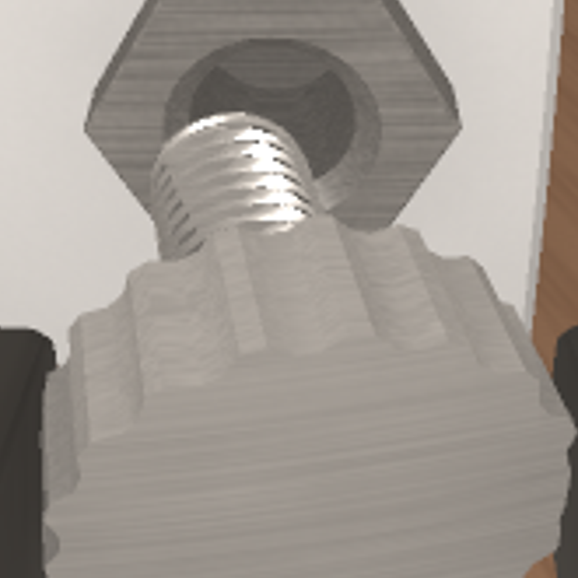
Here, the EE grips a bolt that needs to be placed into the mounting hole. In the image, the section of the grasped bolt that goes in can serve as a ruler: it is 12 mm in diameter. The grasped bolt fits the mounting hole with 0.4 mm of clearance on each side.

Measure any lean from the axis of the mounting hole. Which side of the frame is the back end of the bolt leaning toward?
Right
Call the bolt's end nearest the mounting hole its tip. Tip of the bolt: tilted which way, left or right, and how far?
10° to the left
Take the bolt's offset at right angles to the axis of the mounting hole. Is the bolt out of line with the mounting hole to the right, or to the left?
left
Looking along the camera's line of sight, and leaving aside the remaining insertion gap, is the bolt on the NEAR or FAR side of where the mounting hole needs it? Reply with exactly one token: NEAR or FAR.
FAR
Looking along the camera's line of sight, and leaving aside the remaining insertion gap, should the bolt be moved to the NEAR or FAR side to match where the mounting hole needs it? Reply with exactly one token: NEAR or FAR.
NEAR
